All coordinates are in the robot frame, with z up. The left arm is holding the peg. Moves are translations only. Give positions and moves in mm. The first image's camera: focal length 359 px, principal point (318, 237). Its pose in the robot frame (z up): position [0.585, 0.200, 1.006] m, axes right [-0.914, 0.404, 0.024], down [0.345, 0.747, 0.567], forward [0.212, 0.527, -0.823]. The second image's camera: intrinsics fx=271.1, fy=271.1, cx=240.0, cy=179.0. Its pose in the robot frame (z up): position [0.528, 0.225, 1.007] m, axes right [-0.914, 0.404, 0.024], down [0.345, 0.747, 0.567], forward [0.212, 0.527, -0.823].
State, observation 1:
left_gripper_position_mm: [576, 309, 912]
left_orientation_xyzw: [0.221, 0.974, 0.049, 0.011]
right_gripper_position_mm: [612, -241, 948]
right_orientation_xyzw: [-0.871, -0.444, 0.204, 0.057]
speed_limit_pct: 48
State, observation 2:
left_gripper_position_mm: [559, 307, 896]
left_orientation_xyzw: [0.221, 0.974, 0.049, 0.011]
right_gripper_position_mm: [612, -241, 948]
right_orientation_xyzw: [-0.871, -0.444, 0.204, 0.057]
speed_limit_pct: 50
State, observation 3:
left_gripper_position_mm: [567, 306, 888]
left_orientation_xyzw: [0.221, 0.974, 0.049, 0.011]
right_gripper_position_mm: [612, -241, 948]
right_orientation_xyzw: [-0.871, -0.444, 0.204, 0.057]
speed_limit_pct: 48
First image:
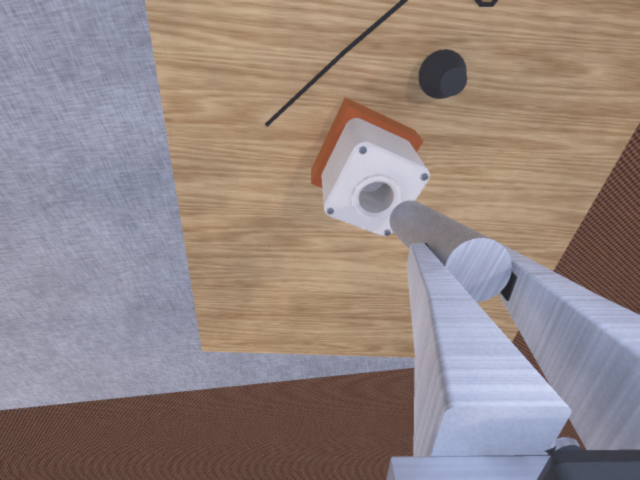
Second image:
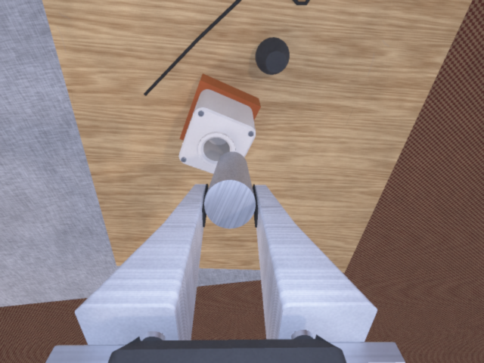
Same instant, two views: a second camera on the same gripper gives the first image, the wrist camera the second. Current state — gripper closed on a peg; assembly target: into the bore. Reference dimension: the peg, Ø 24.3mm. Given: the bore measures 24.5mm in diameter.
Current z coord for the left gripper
888

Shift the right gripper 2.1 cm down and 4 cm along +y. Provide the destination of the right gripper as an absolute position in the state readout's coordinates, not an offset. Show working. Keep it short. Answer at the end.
Now at [612, -241, 948]
Move by [0, 40, -21]
x: 612 + 0 = 612
y: -241 + 40 = -201
z: 948 - 21 = 927
So: [612, -201, 927]
